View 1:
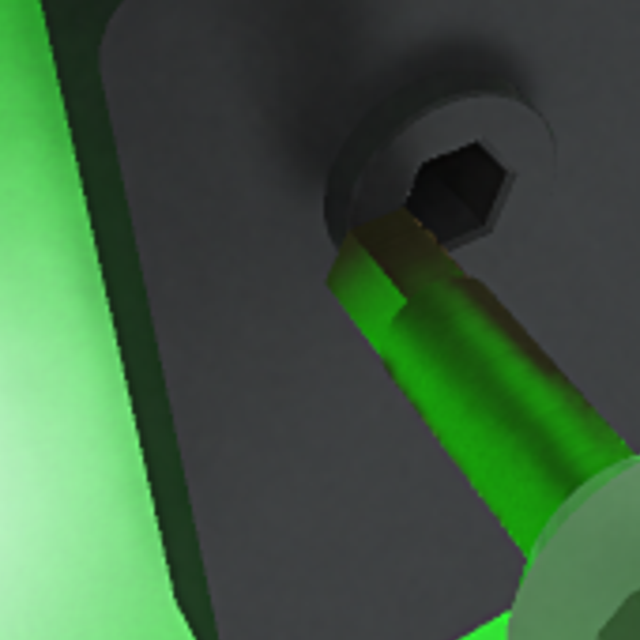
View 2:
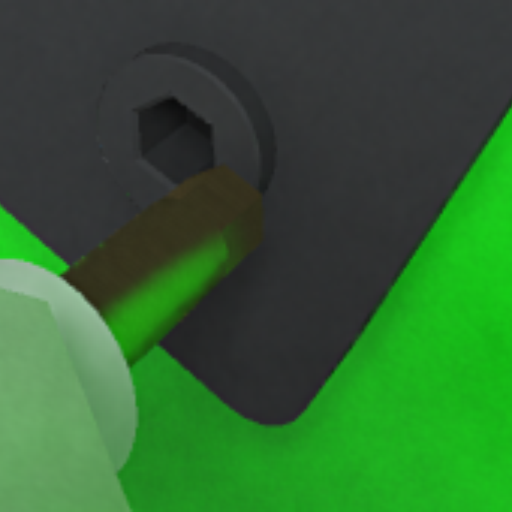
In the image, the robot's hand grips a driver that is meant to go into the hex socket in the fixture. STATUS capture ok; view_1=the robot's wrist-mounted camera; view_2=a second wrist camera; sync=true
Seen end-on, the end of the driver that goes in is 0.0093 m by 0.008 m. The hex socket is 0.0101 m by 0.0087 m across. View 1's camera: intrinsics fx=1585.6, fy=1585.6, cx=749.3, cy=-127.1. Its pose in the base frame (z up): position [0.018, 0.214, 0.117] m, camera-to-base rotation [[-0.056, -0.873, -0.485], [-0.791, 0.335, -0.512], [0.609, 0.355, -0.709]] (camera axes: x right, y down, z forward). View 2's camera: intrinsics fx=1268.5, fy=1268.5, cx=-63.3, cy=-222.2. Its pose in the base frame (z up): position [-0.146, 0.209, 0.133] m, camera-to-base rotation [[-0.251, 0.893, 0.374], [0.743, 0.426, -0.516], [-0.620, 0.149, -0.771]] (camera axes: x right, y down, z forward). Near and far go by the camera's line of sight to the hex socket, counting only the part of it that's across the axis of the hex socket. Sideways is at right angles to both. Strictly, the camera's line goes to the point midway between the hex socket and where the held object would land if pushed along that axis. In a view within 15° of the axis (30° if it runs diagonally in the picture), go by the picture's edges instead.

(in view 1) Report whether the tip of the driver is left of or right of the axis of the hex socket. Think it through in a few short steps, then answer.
Leading end at (376, 254), hex socket at (457, 198)
Gap along the axis ≈ 2.5 mm
Pushed straight in, it lands at (362, 237)
Its miss has a component of 96.5 px left
Scale that way ≈ 12.97 px/mm
Offset = 96.5 / 12.97 = 7.4 mm
Answer: Left

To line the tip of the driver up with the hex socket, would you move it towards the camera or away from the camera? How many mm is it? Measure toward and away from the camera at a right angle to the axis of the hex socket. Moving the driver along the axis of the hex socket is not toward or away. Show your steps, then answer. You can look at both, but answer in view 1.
View 1: leading end at (376, 254), hex socket at (457, 198)
View 2: leading end at (227, 206), hex socket at (173, 144)
Let g be the gap along the axis, d the offset away from view 1's camera, and s the offset to the right in view 1
s ≈ -7.4 mm
In view 1 it looks -1.2 mm out along the axis: 0.69 g + 0.72 d + 0.03 s = -1.2
In view 2 it looks -0.6 mm out along the axis: 0.6 g - 0.56 d + 0.57 s = -0.6
Solving: g = 2.5 mm, d = -3.8 mm
Answer: 3.8 mm away

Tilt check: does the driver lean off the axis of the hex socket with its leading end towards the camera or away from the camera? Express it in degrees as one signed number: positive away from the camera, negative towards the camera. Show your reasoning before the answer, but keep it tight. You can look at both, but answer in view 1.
If it were straight, the driver would be seen about 43° from end-on
It's seen about 46° from end-on
Its tail end leans 46 - 43 = 3° away from the camera, so its leading end points towards the camera
Answer: -3
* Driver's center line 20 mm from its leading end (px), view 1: (507, 414)
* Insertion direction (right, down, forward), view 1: [-0.61, -0.36, 0.71]
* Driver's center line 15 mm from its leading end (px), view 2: (157, 267)
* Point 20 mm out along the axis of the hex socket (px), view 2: (71, 223)
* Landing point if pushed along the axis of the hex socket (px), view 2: (238, 196)
